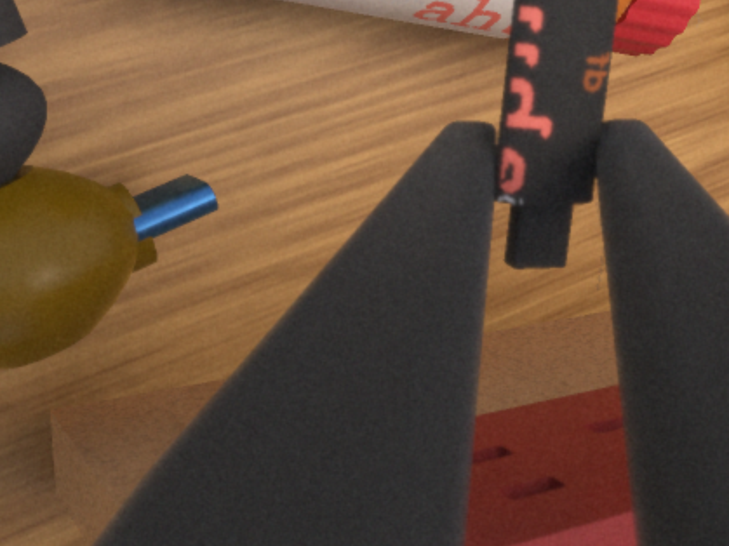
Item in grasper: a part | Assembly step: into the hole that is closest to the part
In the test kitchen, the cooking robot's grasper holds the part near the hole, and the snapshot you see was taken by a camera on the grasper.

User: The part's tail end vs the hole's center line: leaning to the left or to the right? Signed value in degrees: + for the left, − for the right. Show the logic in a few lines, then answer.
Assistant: Tip at (534, 265)
20 mm back along its center line: (558, 71)
If it were straight, that would be at (532, 69)
The difference has a component of 25.5 px to the right
At about 10.01 px/mm, that's 25.5 / 10.01 = 2.5 mm
Its tail end leans asin(2.5 / 20) = 7° that way, so its tip points to the left
Answer: -7
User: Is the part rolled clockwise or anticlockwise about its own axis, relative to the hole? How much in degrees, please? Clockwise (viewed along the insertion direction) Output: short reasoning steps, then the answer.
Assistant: Across its tip, its midline runs from (508, 266) to (560, 264)
Matched to the hole, that would run from (508, 266) to (560, 263)
So it's rolled about 2° clockwise
Answer: Clockwise, 2°
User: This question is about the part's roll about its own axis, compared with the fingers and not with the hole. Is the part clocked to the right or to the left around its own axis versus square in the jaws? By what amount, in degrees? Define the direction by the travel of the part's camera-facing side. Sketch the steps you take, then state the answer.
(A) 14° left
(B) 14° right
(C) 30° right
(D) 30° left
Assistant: Across its tip, its midline runs from (508, 266) to (560, 264)
Square in the fingers, that would run from (504, 261) to (564, 268)
So it's rolled about 30° to the right
Answer: C
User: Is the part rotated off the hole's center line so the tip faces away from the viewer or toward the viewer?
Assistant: Away
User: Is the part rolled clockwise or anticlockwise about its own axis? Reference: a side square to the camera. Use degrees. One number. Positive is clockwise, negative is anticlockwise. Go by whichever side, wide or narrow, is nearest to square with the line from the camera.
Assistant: -31
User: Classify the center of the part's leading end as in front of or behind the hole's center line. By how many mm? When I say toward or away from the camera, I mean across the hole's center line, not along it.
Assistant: In front, 2.8 mm
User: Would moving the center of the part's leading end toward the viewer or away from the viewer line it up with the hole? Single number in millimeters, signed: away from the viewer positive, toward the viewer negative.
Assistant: 2.8
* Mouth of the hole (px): (531, 487)
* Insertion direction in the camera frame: [0.01, 0.99, 0.14]
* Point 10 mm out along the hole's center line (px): (531, 398)
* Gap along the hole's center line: 25.2 mm
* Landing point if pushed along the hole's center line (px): (537, 498)
